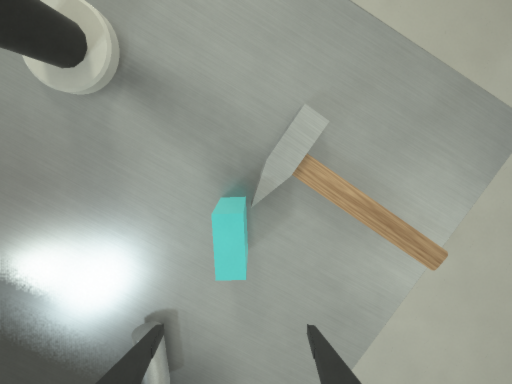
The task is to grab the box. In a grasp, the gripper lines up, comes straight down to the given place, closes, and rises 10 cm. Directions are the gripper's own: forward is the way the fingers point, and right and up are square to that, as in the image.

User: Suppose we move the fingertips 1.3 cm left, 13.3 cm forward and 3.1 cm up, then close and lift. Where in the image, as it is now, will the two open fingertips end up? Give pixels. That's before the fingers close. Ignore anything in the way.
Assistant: (191, 212) and (271, 212)

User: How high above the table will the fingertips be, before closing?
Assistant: 4.6 cm

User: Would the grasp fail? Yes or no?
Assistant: No
